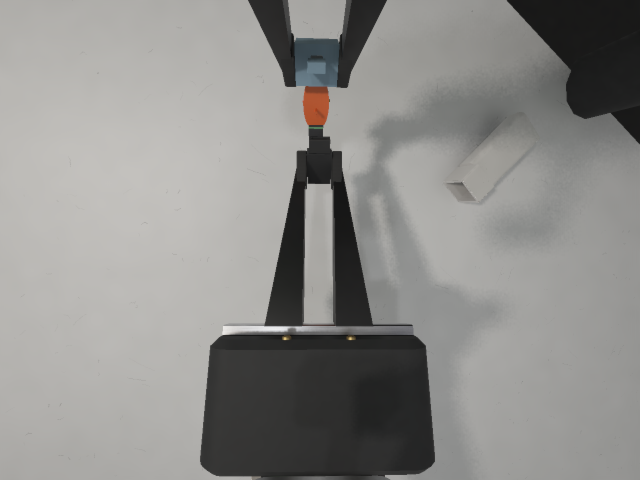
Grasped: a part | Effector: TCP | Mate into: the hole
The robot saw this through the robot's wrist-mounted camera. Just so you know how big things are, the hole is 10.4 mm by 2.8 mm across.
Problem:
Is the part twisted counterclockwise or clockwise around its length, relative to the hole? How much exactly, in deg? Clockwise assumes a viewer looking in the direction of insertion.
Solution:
Hard to tell from this view: probably between 6 degrees clockwise and 27 degrees counterclockwise. A closer look or another angle would help.

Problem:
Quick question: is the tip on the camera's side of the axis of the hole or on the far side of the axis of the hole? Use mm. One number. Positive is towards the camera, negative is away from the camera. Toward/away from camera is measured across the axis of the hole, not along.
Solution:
-2.3

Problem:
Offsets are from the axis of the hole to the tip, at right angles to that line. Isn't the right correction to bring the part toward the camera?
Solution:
Yes

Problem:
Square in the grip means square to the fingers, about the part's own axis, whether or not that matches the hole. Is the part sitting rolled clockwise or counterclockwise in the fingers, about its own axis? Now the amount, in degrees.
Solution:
Hard to tell from this view: somewhere between 6 degrees clockwise and 27 degrees counterclockwise. I'd look again from closer, or from another side.

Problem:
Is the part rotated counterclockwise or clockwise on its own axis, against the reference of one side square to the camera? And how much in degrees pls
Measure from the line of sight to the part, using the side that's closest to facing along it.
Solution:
Unclear from this view: somewhere between 21 degrees clockwise and 12 degrees counterclockwise. A closer look or another angle would help.
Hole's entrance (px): (319, 138)
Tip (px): (315, 136)
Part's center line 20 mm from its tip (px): (316, 101)
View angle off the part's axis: 66 degrees
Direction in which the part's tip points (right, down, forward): [-0.03, 0.69, 0.72]

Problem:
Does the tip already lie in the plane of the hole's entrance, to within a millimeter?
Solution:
Yes
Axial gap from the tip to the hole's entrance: 0.2 mm
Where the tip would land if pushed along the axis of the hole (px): (315, 136)
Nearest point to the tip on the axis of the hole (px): (319, 137)
